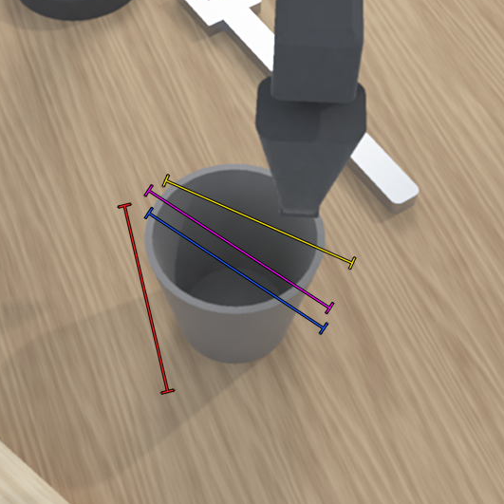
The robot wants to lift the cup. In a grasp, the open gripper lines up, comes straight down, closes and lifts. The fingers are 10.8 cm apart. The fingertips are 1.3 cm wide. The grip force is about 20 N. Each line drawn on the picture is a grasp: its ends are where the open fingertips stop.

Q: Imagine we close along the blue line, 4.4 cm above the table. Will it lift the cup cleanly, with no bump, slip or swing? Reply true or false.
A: true
